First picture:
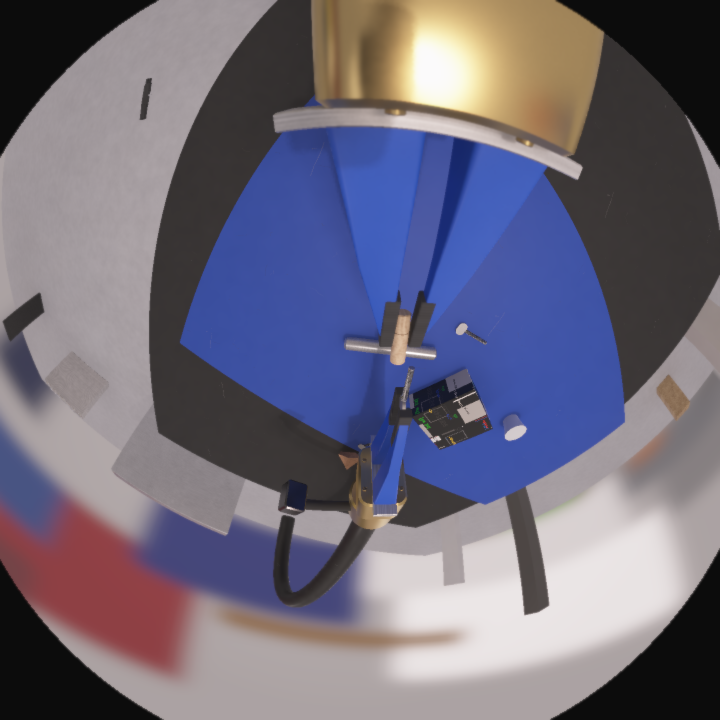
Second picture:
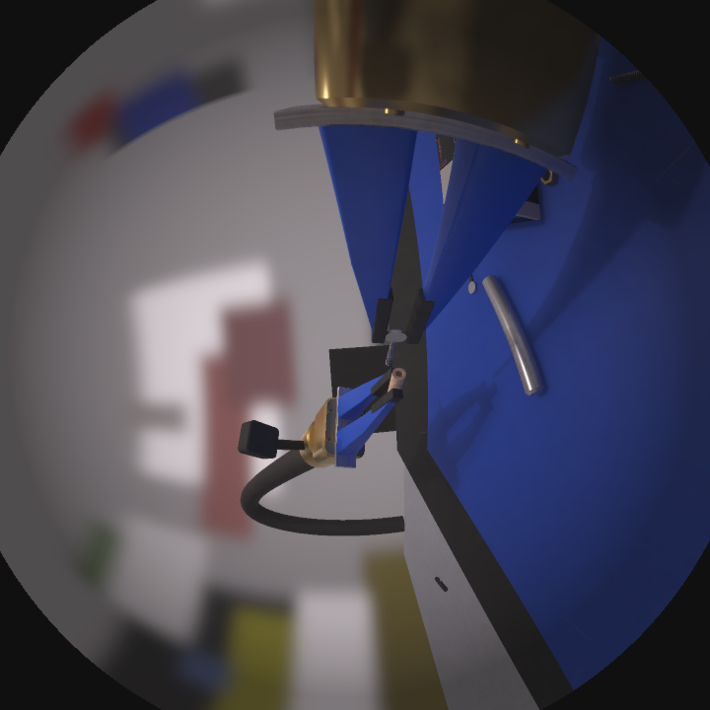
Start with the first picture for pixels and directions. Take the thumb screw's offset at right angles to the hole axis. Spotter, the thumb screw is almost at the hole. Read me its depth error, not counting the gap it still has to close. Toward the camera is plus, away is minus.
+5 mm
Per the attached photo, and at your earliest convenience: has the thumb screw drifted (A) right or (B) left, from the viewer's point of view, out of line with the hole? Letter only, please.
A
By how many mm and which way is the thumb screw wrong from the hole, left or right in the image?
10 mm right
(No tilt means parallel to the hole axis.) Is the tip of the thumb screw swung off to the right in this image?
Yes.
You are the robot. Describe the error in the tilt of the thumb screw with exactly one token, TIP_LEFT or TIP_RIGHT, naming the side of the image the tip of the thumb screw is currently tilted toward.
TIP_RIGHT
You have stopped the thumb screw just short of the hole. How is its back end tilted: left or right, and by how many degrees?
Left, 3°
